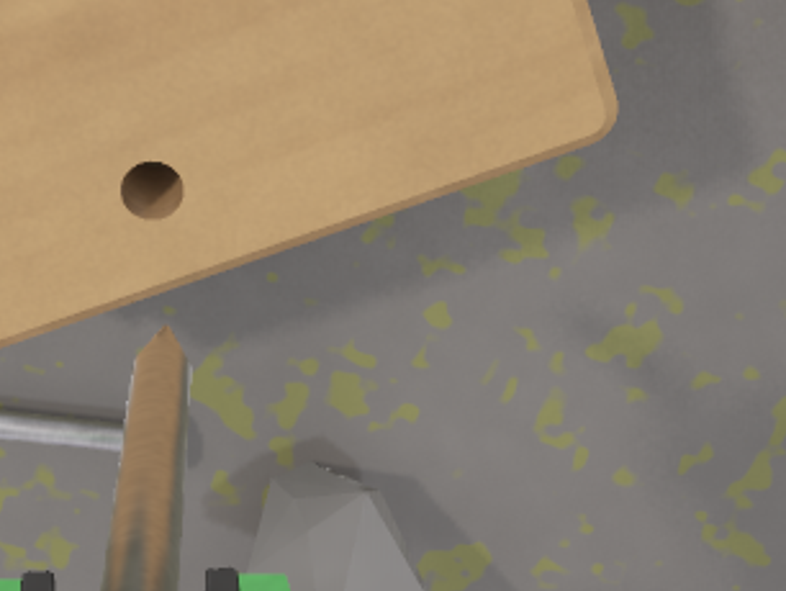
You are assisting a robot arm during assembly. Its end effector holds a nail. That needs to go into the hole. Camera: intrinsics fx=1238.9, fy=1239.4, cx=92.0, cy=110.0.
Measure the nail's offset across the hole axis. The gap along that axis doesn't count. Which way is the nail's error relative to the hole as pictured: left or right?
Right
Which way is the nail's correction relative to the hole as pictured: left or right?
Left
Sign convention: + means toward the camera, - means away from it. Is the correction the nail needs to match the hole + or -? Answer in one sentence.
The correction is +.
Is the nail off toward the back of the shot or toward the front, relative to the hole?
Toward the back
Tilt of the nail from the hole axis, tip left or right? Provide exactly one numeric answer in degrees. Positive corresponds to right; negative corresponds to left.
3
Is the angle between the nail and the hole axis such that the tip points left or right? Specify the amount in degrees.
3 degrees right
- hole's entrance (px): [152, 190]
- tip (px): [166, 328]
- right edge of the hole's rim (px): [184, 191]
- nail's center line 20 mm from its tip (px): [152, 462]
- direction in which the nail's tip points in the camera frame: [0.11, -0.32, 0.94]
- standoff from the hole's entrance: 27 mm
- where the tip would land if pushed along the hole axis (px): [166, 207]
